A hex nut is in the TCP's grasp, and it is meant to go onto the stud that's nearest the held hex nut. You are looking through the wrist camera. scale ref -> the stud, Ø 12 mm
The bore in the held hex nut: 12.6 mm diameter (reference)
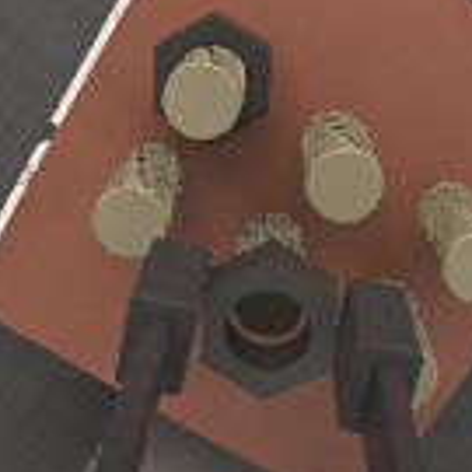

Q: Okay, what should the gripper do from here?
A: It's lined up and straight, so slide it straight on.
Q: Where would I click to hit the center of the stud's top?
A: x=269, y=303
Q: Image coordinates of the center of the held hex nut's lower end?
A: x=269, y=306
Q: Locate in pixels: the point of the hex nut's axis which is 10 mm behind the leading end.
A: x=268, y=331
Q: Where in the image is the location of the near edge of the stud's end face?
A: x=270, y=268
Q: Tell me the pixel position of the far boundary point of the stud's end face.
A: x=267, y=338
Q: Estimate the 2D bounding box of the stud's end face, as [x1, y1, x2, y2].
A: [232, 268, 306, 338]
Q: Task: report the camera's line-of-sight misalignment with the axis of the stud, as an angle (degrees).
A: 21°
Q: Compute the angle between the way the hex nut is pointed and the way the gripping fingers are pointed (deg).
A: 0°
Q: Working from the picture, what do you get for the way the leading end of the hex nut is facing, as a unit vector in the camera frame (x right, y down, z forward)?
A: [0.04, -0.28, 0.96]
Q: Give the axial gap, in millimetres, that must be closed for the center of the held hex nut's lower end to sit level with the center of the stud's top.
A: 2 mm
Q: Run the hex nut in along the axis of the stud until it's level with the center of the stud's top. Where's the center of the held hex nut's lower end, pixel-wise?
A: x=269, y=302
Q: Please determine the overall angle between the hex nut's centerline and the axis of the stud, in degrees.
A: 0°
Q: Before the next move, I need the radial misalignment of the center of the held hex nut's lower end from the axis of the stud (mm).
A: 0 mm
